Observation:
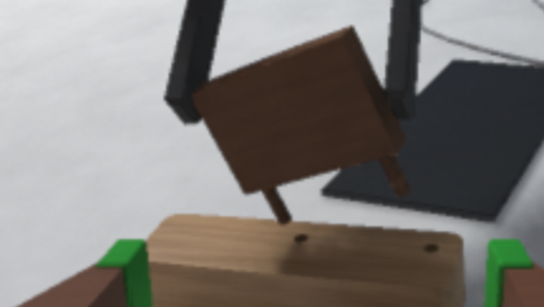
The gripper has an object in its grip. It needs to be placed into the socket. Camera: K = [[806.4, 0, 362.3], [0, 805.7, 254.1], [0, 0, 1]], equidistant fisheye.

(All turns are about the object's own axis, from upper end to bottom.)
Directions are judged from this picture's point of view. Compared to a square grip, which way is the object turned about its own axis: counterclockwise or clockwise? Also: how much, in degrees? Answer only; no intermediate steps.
Clockwise, 9°

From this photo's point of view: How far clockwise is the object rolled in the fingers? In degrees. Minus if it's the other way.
9

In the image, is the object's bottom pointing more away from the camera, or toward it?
Away
